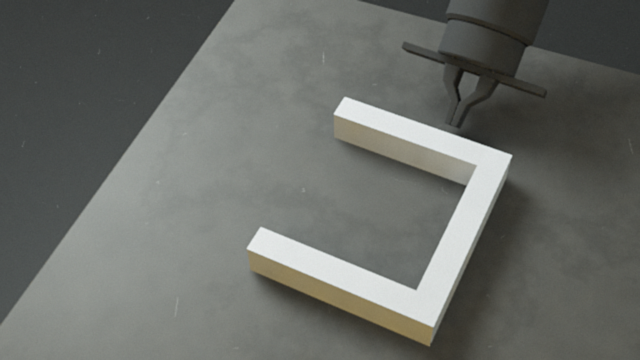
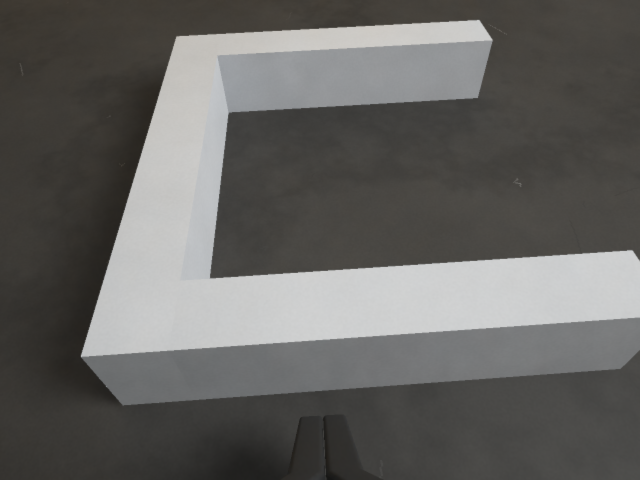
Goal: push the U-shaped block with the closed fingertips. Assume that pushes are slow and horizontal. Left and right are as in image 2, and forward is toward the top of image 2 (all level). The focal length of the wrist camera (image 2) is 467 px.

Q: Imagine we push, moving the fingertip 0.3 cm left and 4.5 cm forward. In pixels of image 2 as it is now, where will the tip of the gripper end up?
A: [312, 294]

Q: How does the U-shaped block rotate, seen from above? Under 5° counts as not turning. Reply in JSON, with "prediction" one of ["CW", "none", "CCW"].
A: {"prediction": "none"}

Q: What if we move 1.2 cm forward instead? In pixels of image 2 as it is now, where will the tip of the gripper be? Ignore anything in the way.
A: [324, 407]

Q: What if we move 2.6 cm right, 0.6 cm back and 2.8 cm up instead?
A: [467, 443]

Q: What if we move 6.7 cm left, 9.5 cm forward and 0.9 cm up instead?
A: [133, 166]

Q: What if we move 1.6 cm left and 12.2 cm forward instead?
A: [282, 137]

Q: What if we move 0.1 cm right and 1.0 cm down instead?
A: [327, 470]

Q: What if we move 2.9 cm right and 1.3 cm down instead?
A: [442, 472]
